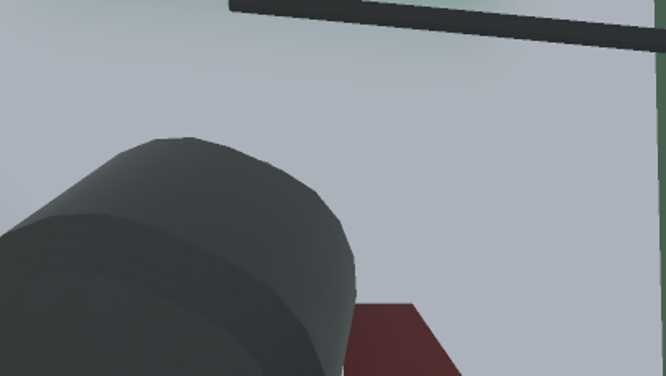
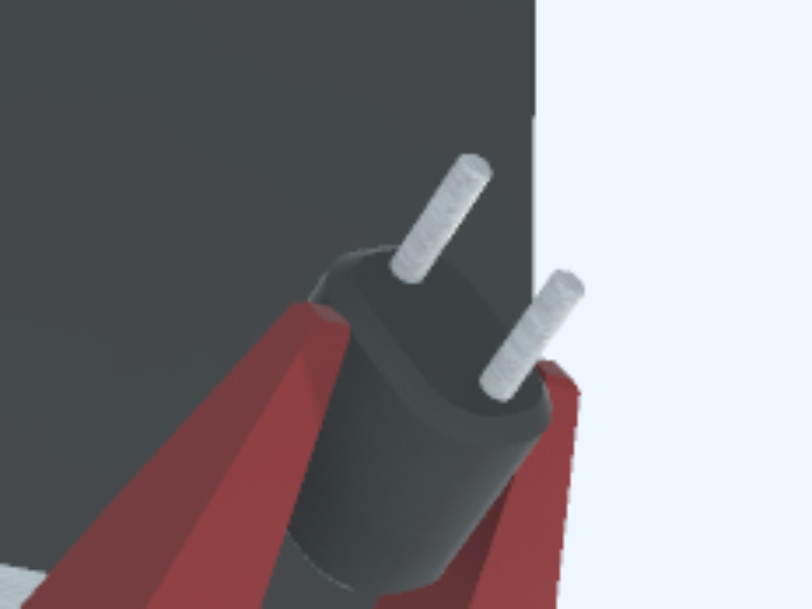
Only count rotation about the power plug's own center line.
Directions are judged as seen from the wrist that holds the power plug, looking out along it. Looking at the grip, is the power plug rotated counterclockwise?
No
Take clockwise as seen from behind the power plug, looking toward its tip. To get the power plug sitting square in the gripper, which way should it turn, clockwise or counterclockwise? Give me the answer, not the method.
Counterclockwise
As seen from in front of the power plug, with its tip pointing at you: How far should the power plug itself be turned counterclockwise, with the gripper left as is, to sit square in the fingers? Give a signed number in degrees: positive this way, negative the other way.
-23
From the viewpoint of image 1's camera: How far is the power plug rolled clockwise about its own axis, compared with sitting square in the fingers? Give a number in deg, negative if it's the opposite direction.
23
